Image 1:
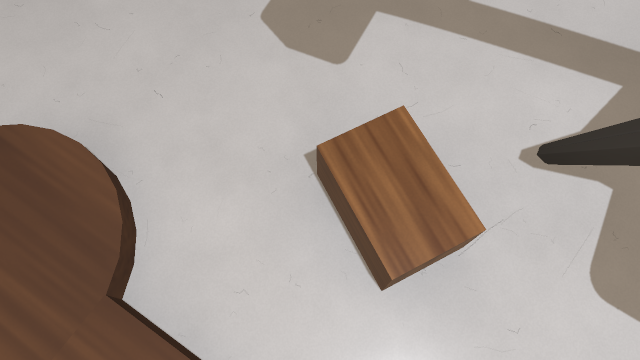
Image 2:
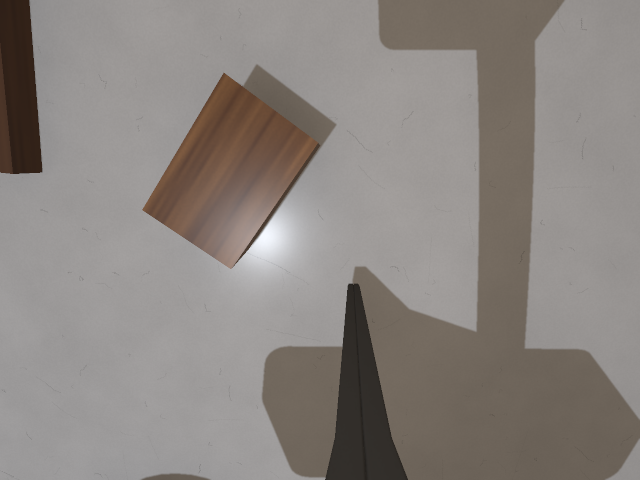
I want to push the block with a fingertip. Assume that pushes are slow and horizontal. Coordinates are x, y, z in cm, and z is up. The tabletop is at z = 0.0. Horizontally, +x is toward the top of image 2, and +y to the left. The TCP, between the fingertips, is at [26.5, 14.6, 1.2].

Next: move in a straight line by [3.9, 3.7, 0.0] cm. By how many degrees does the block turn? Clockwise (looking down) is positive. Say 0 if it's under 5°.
0

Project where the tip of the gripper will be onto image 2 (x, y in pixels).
[258, 191]

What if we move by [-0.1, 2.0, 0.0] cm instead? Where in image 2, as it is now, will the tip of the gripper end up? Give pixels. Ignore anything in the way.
[304, 290]

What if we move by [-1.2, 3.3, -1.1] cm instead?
[277, 303]

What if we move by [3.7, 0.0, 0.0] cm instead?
[355, 197]
